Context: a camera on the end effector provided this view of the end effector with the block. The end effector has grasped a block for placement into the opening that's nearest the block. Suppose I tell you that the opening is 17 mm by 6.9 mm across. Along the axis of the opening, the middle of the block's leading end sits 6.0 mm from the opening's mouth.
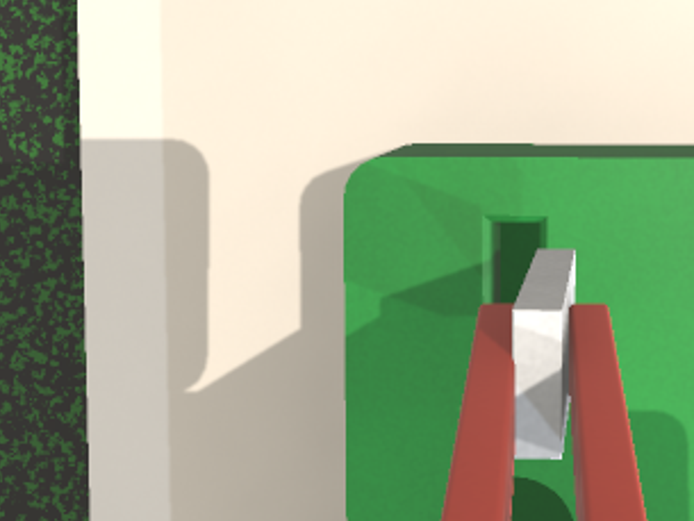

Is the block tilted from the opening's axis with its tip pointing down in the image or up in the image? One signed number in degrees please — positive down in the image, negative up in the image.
0

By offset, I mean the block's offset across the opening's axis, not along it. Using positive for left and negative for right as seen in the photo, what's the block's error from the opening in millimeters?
-5.9 mm

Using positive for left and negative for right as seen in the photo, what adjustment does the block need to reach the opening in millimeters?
+5.9 mm

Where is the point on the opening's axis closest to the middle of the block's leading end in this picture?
(511, 292)

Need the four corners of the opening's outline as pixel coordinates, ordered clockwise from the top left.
(489, 222), (540, 222), (540, 346), (490, 345)

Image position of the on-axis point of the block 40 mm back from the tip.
(538, 378)

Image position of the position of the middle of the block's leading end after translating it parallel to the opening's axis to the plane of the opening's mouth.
(558, 297)

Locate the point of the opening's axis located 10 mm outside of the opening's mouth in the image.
(509, 297)

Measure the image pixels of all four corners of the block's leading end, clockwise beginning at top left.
(537, 248), (575, 249), (574, 362), (537, 361)

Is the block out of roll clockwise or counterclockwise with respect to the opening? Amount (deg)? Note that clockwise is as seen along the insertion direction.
0°

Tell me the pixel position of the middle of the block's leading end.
(556, 305)

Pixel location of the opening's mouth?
(515, 284)

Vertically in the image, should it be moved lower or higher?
Higher

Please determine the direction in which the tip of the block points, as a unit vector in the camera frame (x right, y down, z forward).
[0.05, -0.08, 1.00]

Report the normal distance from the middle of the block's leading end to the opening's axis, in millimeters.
6.1 mm
